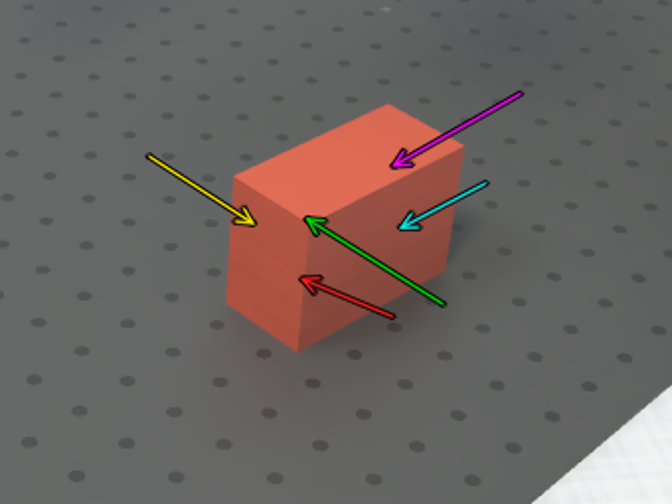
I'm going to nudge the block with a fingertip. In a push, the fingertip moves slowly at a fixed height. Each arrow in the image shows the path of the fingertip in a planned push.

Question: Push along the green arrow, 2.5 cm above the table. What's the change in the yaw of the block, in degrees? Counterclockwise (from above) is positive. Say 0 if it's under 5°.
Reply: -34
